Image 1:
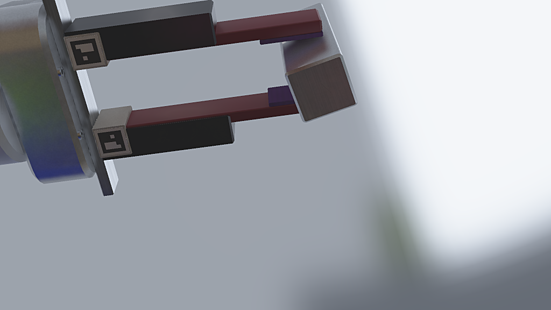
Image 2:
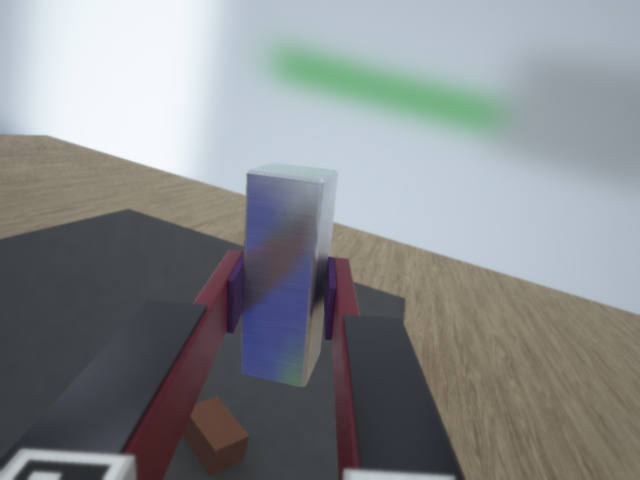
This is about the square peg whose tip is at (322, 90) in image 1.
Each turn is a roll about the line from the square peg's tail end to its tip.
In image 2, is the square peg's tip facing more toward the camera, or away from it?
away

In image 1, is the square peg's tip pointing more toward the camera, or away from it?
toward

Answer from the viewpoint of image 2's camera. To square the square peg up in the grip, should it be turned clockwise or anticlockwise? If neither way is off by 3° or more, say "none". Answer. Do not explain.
anticlockwise

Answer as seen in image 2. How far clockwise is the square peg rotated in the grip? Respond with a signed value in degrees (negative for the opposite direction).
13
